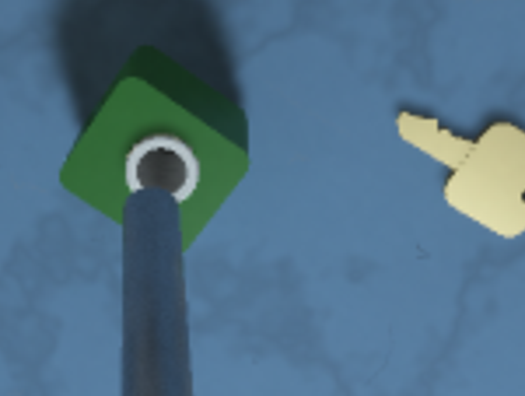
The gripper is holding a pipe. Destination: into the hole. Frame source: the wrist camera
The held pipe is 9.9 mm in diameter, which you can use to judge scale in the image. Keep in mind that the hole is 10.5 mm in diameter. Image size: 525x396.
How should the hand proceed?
Swing the pipe's tail end 8 degrees left and 11 degrees towards the camera, pivoting on its tip. Shift the pipe 4 mm away from the camera. Then slide it straight in.
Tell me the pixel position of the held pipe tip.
[151, 210]
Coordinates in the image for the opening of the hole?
[161, 172]
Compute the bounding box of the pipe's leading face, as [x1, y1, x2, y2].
[123, 186, 179, 233]
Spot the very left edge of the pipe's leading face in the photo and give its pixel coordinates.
[123, 206]
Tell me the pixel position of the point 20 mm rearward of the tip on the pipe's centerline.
[153, 281]
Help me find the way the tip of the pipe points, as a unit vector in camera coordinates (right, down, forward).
[-0.07, -0.60, 0.80]
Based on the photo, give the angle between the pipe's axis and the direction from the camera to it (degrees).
34
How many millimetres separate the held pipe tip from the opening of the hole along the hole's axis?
31 mm
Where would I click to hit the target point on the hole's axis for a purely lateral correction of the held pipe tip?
[149, 229]
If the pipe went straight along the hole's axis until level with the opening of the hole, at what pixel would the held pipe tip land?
[163, 155]
